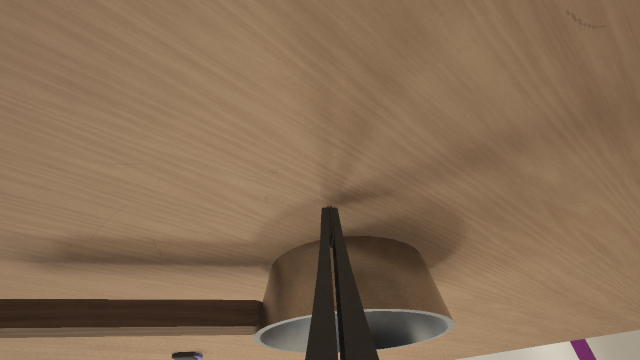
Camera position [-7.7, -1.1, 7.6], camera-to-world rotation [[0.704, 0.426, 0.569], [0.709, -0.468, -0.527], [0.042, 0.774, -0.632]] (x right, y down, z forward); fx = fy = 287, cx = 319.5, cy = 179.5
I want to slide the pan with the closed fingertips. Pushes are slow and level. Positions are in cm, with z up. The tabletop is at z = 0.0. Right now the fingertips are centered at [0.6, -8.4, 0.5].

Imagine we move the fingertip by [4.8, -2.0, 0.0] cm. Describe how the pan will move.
It slides, and turns clockwise by about 15° (seen from above).

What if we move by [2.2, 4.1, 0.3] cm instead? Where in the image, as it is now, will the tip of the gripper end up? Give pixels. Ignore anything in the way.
[437, 198]

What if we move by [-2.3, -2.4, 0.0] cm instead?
[255, 215]

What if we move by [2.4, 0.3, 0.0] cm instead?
[365, 227]

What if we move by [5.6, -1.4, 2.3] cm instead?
[384, 296]

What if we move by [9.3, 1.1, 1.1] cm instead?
[450, 278]

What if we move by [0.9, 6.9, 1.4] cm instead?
[511, 170]
